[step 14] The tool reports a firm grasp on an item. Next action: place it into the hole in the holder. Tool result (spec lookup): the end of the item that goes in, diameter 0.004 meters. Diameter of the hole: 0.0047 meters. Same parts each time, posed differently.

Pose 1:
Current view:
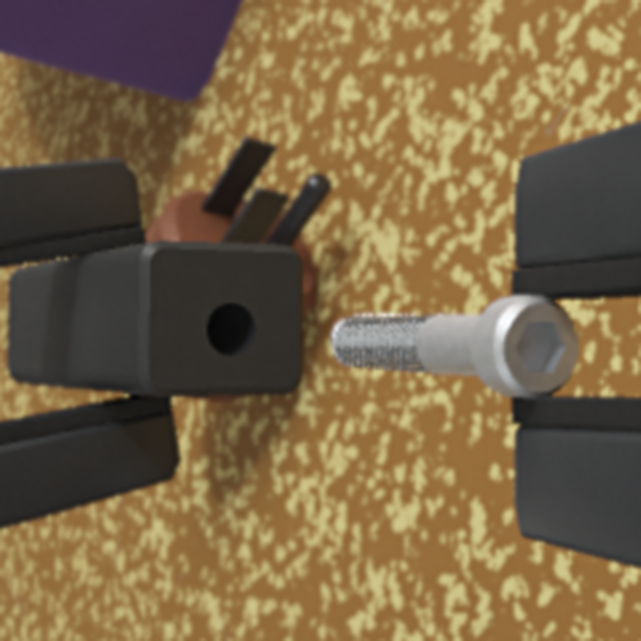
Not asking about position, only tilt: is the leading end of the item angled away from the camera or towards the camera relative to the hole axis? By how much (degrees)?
Away, 1 degree
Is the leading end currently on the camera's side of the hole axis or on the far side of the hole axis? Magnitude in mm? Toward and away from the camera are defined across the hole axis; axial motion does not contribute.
Far side, 0.1 mm
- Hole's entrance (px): x=231, y=329
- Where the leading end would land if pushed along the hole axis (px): x=232, y=342
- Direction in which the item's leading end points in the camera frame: [-0.50, -0.03, 0.86]

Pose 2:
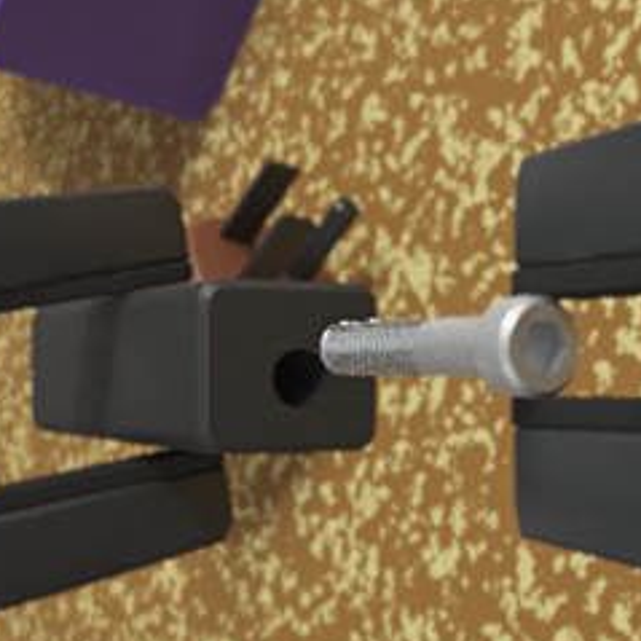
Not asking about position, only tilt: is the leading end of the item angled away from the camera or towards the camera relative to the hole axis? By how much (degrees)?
Towards, 1 degree
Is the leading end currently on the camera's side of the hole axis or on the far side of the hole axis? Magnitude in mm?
Camera's side, 0.1 mm
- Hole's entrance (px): x=299, y=378
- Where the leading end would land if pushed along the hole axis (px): x=298, y=350
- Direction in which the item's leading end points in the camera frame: [-0.54, -0.01, 0.84]

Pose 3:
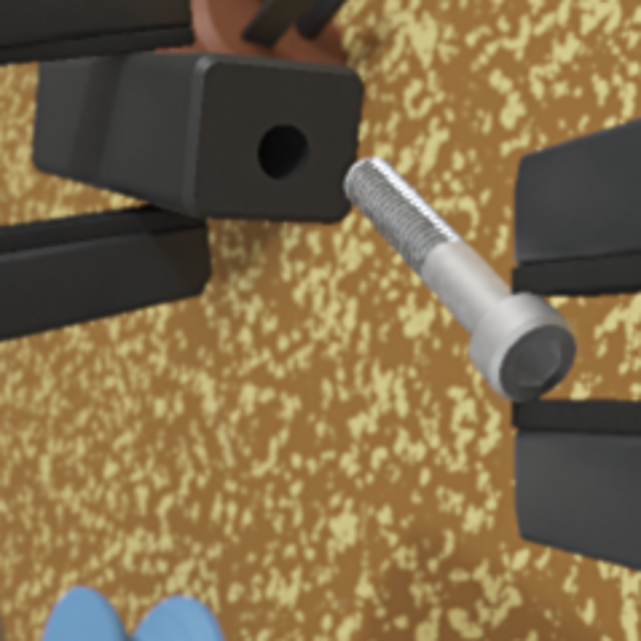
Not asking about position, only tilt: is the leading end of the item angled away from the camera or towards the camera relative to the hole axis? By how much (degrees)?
Towards, 2 degrees
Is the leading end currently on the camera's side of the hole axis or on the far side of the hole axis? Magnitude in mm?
Camera's side, 0.9 mm
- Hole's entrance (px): x=283, y=152
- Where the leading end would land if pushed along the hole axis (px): x=272, y=162
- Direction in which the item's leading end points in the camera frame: [-0.45, -0.53, 0.72]
